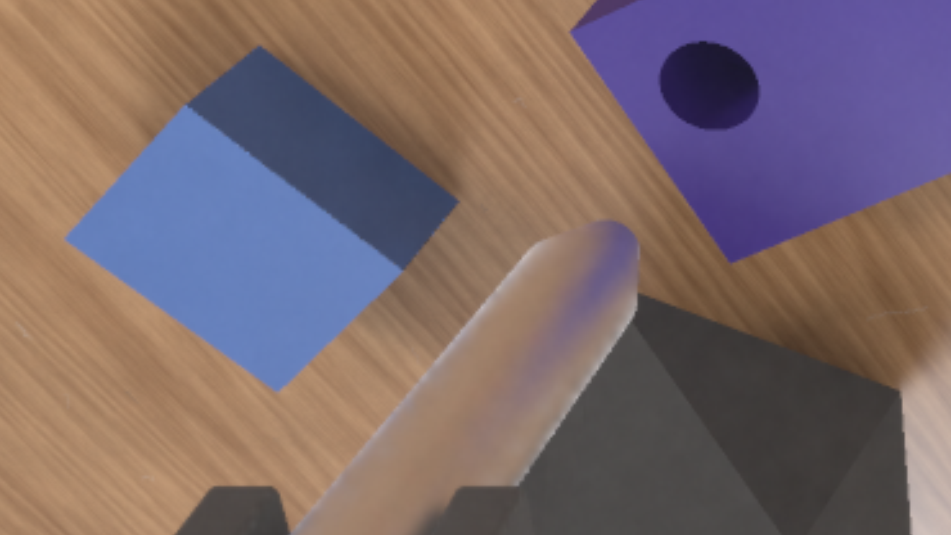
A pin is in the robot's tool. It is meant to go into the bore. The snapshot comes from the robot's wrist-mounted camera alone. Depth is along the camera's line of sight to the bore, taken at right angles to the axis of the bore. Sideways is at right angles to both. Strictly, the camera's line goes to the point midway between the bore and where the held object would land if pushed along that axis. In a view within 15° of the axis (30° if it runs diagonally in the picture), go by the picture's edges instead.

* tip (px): [611, 244]
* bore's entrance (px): [709, 86]
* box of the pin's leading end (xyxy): [582, 219, 639, 269]
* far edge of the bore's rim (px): [687, 122]
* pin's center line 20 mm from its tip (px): [522, 360]
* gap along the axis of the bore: 36.4 mm
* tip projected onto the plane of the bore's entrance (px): [708, 86]
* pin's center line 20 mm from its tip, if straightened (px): [539, 361]

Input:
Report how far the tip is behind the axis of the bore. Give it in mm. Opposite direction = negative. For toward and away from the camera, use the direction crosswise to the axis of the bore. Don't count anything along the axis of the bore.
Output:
0.0

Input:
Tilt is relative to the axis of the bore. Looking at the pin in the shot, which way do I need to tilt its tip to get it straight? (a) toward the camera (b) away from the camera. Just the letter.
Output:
b

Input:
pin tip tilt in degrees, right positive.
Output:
4

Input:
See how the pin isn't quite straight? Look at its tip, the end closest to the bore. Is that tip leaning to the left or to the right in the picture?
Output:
Right
